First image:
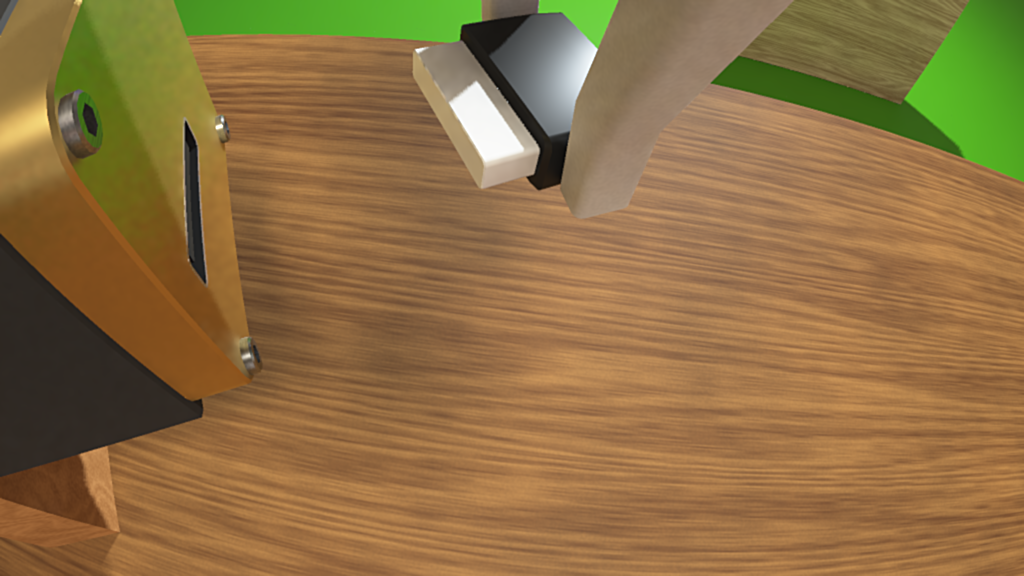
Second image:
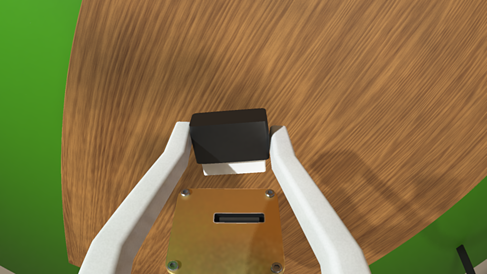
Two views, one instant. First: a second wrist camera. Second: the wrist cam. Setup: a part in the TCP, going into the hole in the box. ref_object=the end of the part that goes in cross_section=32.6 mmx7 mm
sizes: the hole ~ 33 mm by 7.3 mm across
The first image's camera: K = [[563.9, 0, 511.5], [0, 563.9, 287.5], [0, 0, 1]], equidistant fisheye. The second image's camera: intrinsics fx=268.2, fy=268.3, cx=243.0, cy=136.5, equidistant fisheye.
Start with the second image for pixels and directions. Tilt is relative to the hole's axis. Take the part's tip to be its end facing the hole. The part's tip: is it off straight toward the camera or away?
Toward, by 4°.

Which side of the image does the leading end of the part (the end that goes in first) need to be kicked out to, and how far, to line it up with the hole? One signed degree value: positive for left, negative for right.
5°

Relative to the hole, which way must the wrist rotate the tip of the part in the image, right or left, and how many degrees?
Left, 5 degrees

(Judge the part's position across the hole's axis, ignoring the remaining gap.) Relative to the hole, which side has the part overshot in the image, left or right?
Left

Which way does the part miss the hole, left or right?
left

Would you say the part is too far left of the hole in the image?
Yes
